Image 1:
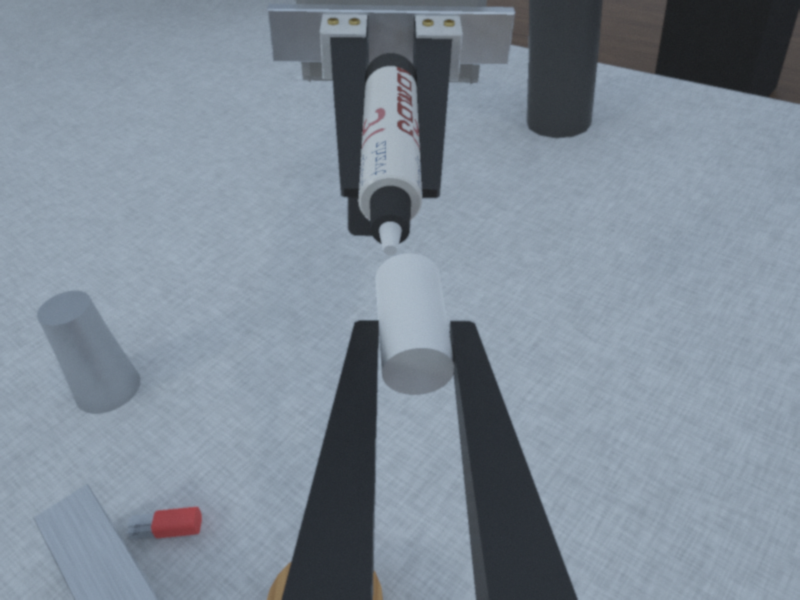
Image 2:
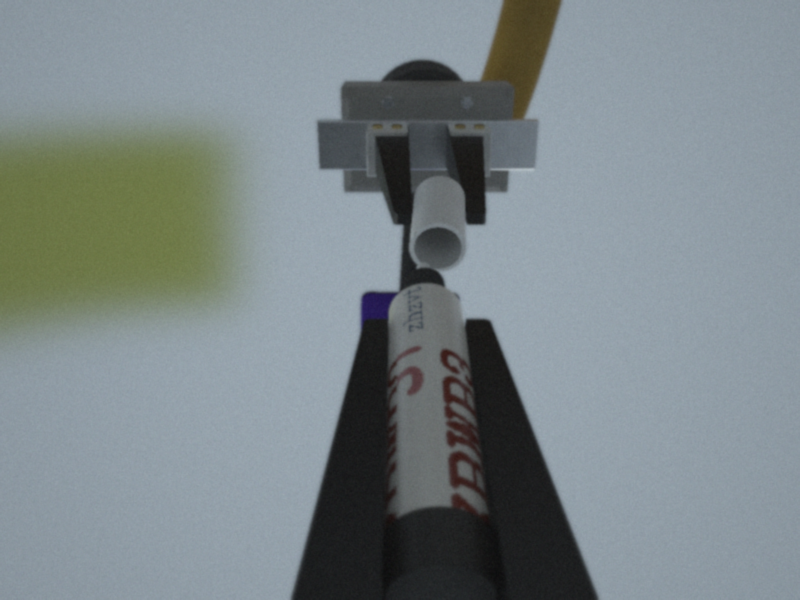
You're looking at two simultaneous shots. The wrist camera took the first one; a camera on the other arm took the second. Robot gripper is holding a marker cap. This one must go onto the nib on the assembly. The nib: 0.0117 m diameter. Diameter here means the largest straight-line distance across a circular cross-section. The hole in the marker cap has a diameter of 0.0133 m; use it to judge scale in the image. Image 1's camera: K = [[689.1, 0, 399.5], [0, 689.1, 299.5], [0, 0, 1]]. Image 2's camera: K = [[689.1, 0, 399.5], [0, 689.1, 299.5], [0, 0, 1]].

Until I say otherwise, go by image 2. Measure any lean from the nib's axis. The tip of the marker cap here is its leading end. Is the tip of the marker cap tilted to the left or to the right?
The tip is tilted to the left.
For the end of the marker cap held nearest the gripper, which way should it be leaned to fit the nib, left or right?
left
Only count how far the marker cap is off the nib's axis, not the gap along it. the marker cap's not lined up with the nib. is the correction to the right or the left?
to the left
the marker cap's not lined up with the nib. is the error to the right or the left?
to the right
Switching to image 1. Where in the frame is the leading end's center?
(407, 276)
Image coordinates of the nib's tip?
(390, 250)
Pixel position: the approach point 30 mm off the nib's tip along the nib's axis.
(389, 336)
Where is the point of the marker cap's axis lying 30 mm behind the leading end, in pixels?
(417, 369)
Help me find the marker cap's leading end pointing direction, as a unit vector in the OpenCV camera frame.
[-0.07, -0.70, 0.71]
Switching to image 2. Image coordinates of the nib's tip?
(423, 267)
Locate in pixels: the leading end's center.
(437, 248)
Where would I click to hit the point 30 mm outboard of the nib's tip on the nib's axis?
(420, 215)
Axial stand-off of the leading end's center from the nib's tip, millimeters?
9 mm
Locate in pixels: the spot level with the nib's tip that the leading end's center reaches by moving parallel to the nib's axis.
(439, 266)
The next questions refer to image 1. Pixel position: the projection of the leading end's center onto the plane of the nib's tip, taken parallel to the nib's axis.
(406, 252)
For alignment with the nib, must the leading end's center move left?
Yes
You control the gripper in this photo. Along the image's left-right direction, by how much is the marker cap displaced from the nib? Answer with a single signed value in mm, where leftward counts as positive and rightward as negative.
-4 mm
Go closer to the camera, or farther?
Closer.
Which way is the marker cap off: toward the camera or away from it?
Away from the camera, 1 mm.
